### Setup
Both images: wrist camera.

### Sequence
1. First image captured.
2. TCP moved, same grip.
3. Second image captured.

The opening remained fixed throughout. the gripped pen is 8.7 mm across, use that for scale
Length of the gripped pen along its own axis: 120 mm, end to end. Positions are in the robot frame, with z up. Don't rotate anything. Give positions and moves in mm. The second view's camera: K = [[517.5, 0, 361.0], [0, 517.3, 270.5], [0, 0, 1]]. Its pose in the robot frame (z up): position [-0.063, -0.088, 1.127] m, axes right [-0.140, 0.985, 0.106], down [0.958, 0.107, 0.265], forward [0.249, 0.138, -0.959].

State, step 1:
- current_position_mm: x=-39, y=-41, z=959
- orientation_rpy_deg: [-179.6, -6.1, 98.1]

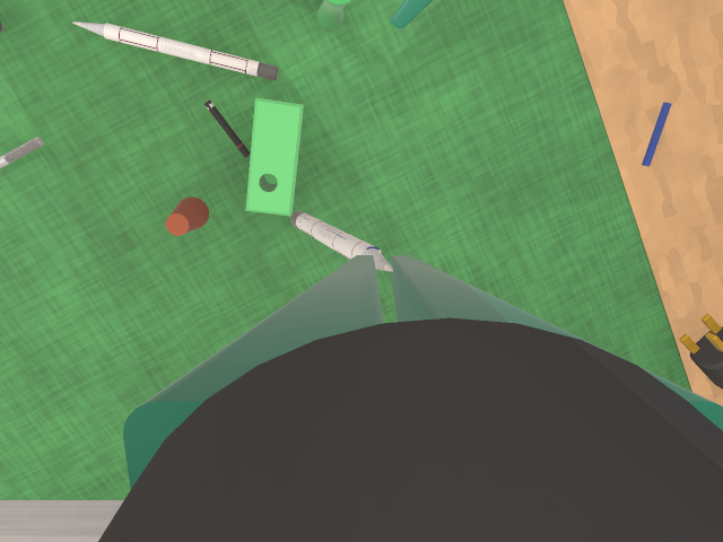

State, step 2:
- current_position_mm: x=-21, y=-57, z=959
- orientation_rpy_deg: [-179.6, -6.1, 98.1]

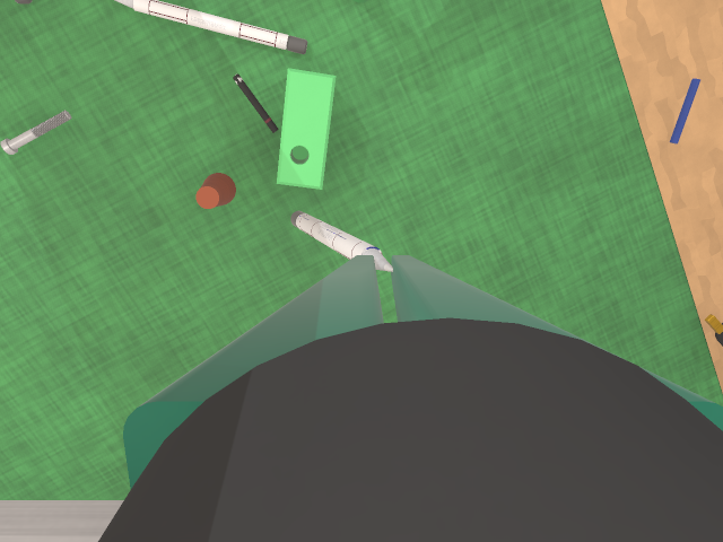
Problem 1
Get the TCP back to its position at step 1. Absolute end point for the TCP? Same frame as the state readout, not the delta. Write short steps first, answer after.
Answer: Now at x=-21, y=-57, z=959
Move by x=-18, y=16, z=0
x: -21 - 18 = -39
y: -57 + 16 = -41
z: 959 + 0 = 959
Answer: x=-39, y=-41, z=959

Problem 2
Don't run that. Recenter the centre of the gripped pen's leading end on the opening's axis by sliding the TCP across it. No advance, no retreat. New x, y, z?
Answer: x=-52, y=-60, z=959

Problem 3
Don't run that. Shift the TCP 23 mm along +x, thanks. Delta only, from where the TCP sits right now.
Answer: x=23, y=0, z=0
